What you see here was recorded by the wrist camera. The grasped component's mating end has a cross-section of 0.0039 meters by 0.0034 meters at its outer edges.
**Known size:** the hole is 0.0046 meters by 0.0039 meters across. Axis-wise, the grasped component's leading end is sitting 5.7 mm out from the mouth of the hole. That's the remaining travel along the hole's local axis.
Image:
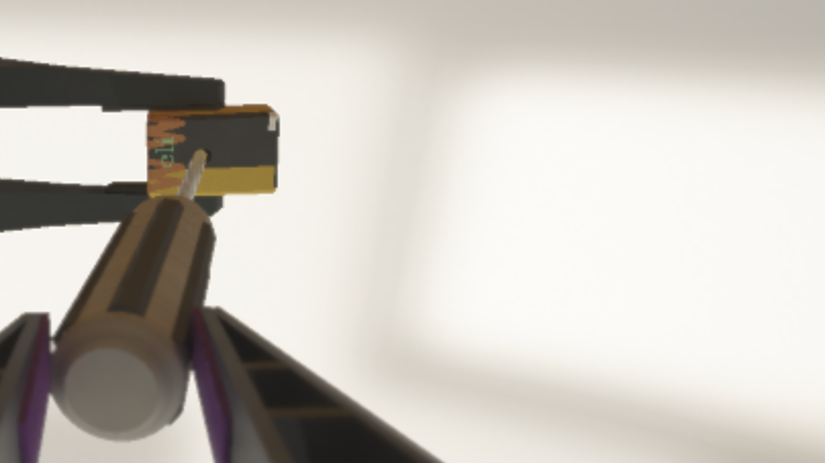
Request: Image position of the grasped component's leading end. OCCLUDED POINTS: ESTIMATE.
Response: [200, 155]
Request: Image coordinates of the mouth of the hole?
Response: [204, 156]
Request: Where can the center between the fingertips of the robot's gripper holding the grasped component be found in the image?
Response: [121, 340]
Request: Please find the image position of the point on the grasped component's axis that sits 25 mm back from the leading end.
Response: [193, 175]
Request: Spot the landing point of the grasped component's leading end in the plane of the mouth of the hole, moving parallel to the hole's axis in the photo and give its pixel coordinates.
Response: [199, 152]
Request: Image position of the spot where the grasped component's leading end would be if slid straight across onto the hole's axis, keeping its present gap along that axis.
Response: [205, 159]
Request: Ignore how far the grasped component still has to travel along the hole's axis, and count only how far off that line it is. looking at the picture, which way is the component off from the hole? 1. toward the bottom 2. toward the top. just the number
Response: 2
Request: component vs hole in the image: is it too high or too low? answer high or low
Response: high
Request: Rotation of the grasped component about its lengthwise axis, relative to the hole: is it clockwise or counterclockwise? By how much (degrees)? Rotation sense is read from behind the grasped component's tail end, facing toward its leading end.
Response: Unclear from this view: somewhere between 46° clockwise and 11° clockwise. A closer look or another angle would help.
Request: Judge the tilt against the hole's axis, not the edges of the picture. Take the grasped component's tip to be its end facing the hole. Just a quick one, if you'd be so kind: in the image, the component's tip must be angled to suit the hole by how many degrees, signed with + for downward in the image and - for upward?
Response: +2°
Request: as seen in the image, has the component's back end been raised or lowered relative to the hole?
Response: it's been lowered.
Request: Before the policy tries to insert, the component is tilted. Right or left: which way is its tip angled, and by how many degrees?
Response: Right, 7 degrees
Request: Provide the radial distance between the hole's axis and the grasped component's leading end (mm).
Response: 1.9 mm
